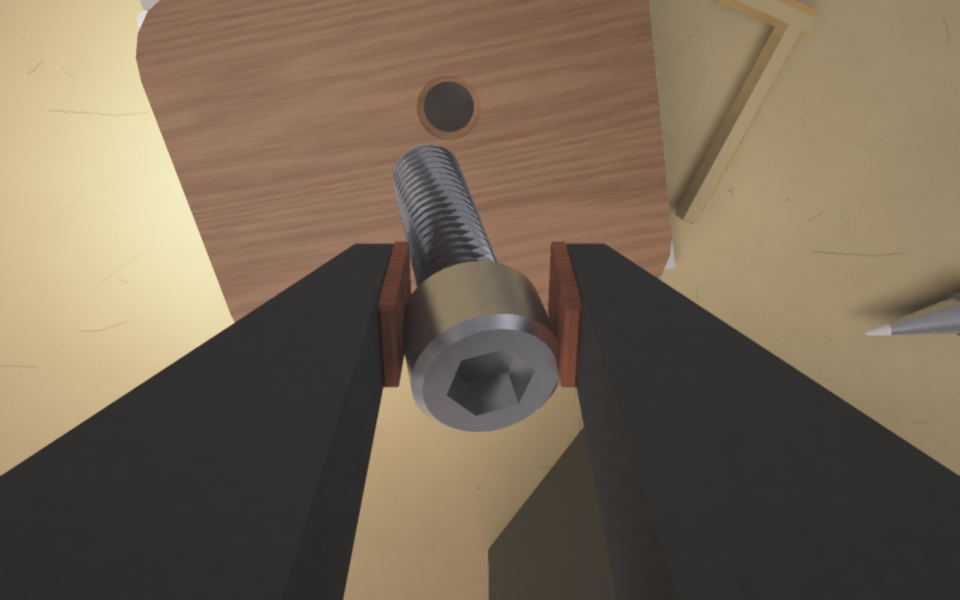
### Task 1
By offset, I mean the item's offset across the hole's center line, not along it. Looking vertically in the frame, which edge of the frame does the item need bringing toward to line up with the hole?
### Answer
The bottom edge
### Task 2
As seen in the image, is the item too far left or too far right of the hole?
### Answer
Too far left
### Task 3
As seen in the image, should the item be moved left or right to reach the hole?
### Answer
Right
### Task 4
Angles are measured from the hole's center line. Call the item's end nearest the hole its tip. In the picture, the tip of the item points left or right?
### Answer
left
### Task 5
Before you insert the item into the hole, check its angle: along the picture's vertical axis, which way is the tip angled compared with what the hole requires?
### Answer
Up
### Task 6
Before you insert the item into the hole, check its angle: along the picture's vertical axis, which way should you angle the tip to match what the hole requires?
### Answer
Down
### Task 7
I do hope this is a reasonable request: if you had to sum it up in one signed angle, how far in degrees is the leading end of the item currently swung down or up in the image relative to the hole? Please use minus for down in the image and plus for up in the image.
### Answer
+11°
